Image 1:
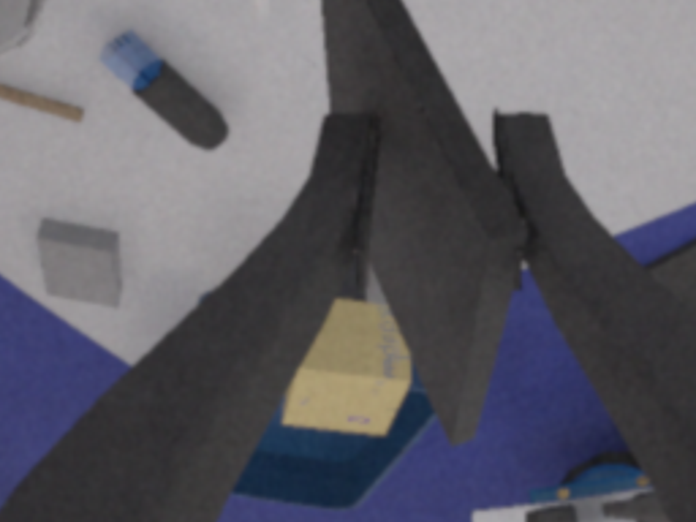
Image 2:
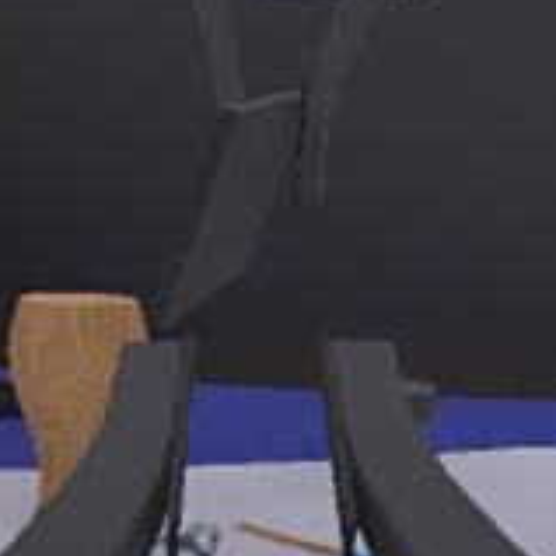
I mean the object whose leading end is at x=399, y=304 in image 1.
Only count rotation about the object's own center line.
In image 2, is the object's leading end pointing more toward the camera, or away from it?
toward

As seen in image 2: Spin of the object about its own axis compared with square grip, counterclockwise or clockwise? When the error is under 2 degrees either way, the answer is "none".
clockwise
